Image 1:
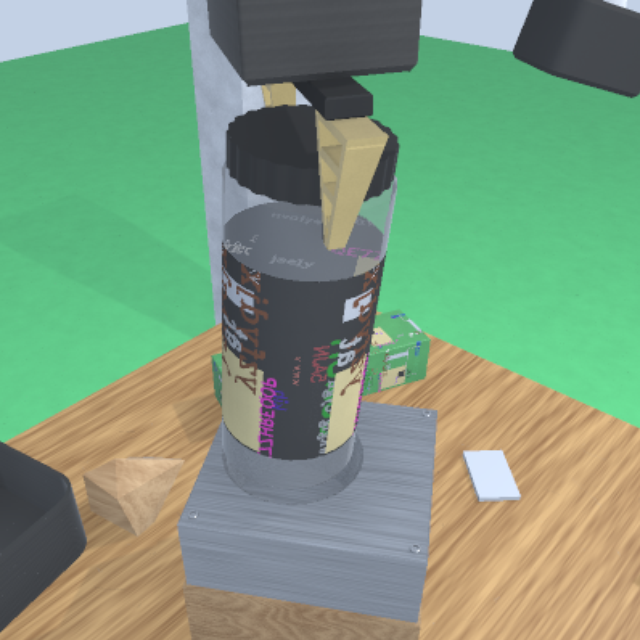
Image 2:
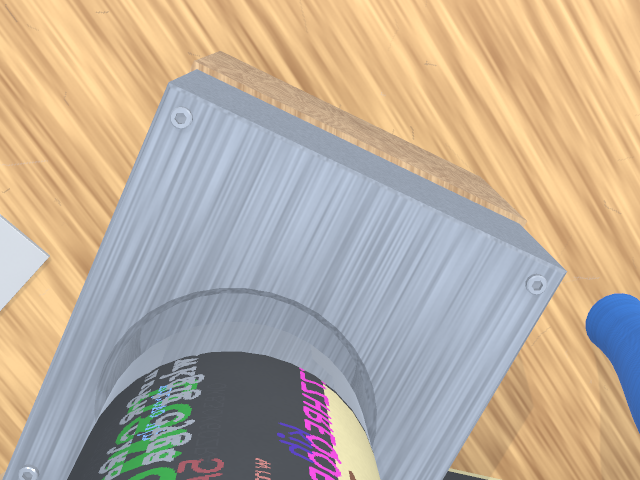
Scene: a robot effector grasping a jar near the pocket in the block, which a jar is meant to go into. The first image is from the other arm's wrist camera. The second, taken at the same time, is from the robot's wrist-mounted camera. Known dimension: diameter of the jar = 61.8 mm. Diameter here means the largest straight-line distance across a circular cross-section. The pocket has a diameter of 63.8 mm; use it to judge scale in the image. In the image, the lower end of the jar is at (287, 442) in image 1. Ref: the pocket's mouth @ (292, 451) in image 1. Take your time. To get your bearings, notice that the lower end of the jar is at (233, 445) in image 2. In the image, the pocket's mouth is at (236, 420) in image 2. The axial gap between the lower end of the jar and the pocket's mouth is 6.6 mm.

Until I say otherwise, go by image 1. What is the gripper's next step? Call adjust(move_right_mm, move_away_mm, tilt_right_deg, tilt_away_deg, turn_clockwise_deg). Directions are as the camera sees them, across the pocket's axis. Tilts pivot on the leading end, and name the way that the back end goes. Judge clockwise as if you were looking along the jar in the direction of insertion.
adjust(2.5, 0.6, -4, 2, 0)
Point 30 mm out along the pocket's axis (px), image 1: (292, 403)
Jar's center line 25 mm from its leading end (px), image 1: (290, 403)
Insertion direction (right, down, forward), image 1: [0.01, 0.79, 0.62]
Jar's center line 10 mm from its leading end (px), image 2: (231, 466)
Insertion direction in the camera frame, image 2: [-0.01, -0.28, 0.96]
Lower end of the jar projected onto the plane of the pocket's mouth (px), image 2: (236, 430)
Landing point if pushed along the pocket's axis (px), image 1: (287, 452)
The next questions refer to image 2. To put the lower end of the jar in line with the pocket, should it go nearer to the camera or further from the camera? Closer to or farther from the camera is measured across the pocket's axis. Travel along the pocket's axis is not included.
Nearer
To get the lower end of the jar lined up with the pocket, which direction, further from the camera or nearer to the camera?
Nearer
